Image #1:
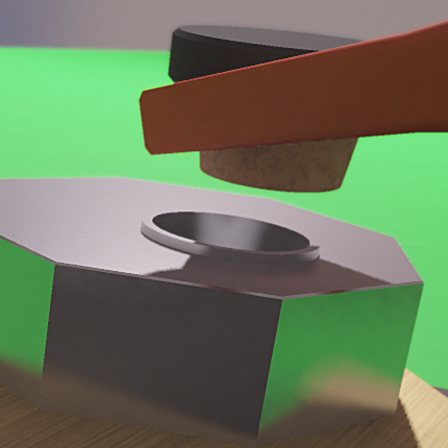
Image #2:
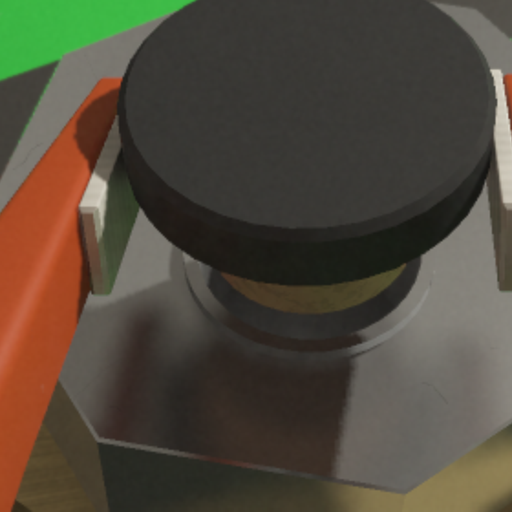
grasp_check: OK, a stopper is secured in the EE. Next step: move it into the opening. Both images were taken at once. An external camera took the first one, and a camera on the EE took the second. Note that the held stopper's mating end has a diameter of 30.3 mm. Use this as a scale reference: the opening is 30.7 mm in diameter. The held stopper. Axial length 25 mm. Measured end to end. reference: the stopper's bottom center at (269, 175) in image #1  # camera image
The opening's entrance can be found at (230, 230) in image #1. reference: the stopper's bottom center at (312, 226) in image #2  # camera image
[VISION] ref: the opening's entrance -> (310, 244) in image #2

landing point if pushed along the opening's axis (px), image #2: (309, 284)
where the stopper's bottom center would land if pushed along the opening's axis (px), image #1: (258, 238)
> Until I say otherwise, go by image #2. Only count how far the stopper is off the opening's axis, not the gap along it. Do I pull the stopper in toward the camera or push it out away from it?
Push it out away from the camera, 6.7 mm.
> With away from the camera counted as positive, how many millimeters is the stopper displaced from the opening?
-6.7 mm
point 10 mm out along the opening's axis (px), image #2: (313, 196)
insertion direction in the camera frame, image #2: [-0.08, 0.72, 0.68]
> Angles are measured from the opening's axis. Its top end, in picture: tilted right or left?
left
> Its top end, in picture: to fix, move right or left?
right
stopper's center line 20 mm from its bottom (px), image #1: (287, 66)
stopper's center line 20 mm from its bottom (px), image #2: (309, 116)
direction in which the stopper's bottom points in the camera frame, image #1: [-0.09, 0.94, 0.34]
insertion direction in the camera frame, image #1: [-0.11, 0.95, 0.30]
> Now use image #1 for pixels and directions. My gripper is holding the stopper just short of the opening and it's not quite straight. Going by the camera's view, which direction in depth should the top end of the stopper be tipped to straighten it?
Away from the camera
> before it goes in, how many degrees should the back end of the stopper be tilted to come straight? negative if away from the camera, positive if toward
-3°
